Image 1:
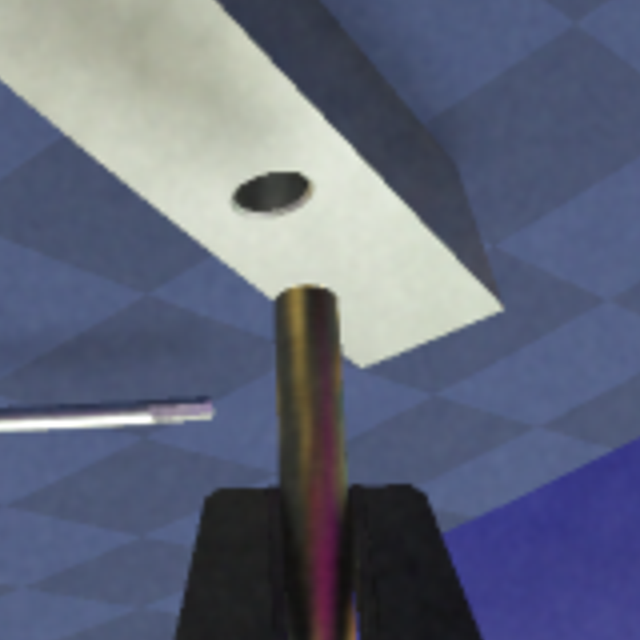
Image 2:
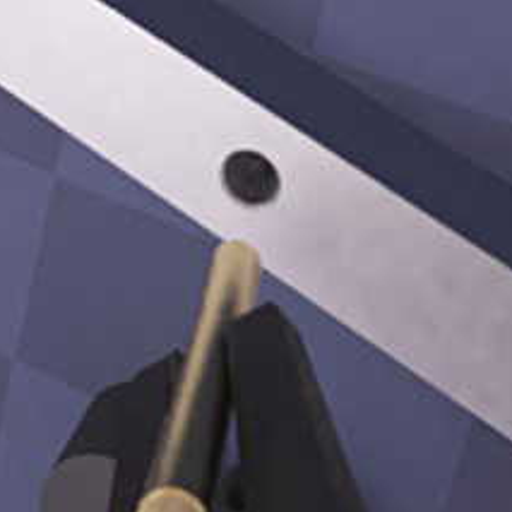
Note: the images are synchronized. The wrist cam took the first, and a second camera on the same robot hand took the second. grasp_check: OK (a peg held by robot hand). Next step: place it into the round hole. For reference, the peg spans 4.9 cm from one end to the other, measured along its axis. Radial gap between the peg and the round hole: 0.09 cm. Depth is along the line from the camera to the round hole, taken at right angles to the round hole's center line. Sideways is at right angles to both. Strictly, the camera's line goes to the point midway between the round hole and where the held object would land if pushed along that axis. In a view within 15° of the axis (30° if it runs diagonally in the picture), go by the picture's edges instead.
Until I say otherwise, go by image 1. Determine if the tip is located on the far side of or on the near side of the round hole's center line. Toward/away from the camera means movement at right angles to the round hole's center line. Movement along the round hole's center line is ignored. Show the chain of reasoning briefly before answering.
Image 1: tip at [305, 298], round hole at [272, 195]
Image 2: tip at [237, 262], round hole at [249, 179]
Let g be the gap along the axis, d the offset away from image 1's camera, and s the offset to the right in image 1
s ≈ 0.9 mm
In image 1 it looks 10.9 mm out along the axis: 0.85 g + 0.53 d = 10.9
In image 2 it looks 3.5 mm across the axis (right is positive): -0.93 d - 0.36 s = 3.5
Solving: g = 15.4 mm, d = -4.1 mm
Answer: Near side

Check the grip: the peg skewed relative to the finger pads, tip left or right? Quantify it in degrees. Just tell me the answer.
0 deg

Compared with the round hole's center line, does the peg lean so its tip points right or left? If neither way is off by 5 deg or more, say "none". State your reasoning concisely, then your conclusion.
Tip at [305, 298]
30 mm back along its center line: [317, 584]
If it were straight, that would be at [374, 579]
The difference has a component of 56.0 px left
At about 11.39 px/mm, that's 56.0 / 11.39 = 4.9 mm
Its rear end leans asin(4.9 / 30) = 9° that way, so its tip points right
Answer: Right

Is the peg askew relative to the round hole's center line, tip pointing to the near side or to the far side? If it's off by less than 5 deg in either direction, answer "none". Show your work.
If it were straight, the peg would be seen about 63° from end-on
It's seen about 61° from end-on
Its rear end leans 63 - 61 = 2° to the near side, so its tip points to the far side
Answer: none
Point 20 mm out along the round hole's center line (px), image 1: [311, 358]
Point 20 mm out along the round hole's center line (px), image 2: [211, 252]
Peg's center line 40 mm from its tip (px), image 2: [188, 461]
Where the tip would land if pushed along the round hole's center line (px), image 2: [264, 206]
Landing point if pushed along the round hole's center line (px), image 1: [275, 173]
